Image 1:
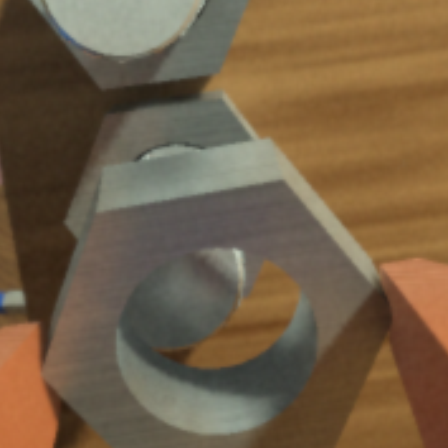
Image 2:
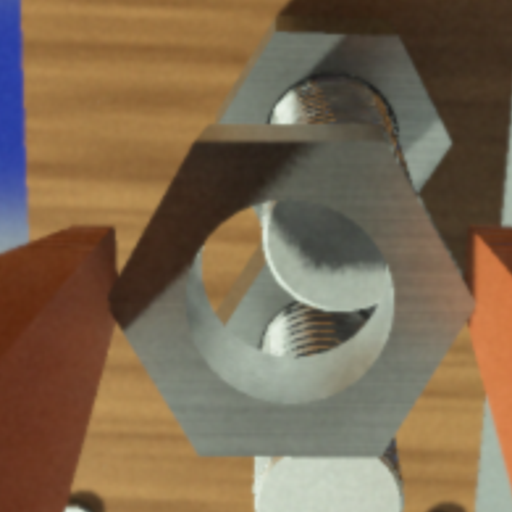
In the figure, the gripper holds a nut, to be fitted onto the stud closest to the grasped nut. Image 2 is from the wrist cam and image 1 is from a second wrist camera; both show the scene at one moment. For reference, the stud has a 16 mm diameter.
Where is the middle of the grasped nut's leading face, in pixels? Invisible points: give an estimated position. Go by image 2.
x=293, y=267
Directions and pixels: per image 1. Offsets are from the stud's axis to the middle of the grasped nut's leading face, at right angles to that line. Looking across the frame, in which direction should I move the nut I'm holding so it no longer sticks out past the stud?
To the left.
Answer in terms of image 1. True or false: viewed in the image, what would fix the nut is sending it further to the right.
False
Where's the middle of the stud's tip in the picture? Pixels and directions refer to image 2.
x=343, y=237
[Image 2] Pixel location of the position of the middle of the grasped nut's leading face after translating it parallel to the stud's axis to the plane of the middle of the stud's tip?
x=293, y=240
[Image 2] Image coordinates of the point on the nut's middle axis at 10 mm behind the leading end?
x=290, y=293
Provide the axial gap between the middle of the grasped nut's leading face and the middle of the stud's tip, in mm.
8
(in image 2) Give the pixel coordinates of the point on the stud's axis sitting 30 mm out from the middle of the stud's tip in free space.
x=358, y=364
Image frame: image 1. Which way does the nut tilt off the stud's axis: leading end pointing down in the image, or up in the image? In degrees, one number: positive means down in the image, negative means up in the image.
-6.9
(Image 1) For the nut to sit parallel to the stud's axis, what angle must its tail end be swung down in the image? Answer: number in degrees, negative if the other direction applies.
-6.9
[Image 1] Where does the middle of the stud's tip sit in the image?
x=165, y=277
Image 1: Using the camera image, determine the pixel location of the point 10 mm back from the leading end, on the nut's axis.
x=215, y=327
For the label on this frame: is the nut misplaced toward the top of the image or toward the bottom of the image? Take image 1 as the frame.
Top
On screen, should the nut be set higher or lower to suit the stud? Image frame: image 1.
lower
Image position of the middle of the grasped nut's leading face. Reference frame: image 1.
x=211, y=286
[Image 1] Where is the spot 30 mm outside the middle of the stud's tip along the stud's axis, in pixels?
x=147, y=369
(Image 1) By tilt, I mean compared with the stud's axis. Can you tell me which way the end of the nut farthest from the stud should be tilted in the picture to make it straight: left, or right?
Left
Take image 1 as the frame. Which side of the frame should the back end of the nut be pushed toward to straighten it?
Left
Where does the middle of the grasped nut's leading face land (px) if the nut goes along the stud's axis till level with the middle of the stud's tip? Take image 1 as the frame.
x=211, y=267
